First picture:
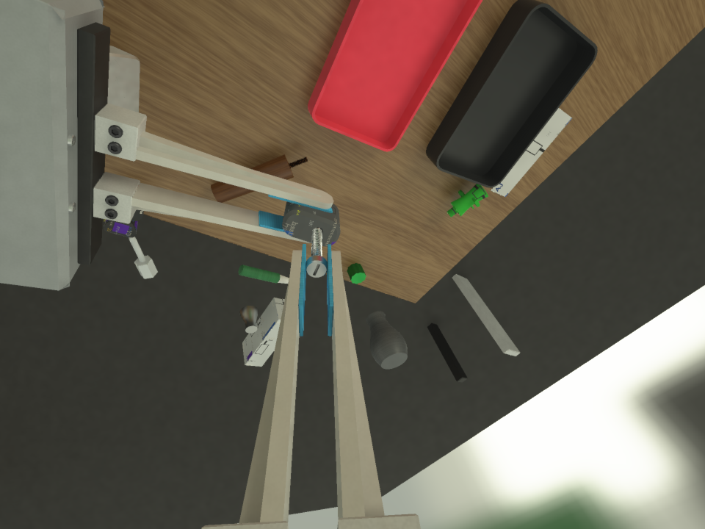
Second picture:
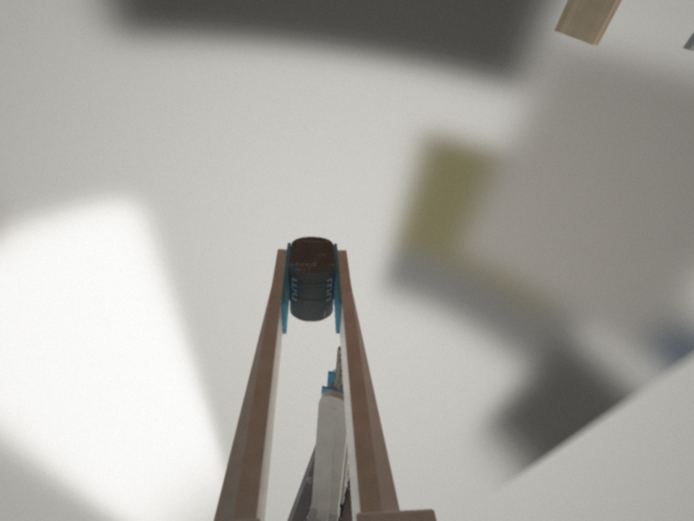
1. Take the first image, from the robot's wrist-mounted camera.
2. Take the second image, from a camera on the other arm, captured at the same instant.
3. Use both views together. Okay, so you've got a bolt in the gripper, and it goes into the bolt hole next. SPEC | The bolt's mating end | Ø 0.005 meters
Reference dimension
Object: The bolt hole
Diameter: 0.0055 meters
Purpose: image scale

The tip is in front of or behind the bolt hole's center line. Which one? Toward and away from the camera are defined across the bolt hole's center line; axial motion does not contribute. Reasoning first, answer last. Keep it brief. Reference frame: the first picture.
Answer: The first picture: tip at [317, 231], bolt hole at [317, 231]
The second picture: tip at [342, 348], bolt hole at [312, 296]
Let g be the gap along the axis, d the offset away from the first picture's camera, and s the offset to the right in the first picture
s ≈ -0.5 mm
In the first picture it looks -0.1 mm out along the axis: 0.51 g + 0.86 d = -0.1
In the second picture it looks 25.3 mm out along the axis: 0.84 g - 0.17 d - 0.52 s = 25.3
Solving: g = 26.6 mm, d = -15.9 mm
So: in front
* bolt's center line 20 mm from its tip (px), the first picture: [316, 255]
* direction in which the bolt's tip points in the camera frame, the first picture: [-0.07, -0.61, 0.79]
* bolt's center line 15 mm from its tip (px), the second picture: [340, 370]
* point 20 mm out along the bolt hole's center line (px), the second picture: [311, 330]
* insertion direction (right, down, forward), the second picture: [0.06, -0.89, -0.46]
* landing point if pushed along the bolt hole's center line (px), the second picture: [345, 303]
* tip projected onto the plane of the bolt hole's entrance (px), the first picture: [317, 207]
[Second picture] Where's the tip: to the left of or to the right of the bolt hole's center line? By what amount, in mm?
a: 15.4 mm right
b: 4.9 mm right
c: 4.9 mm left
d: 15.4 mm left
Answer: a
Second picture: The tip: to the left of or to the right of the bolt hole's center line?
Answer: right
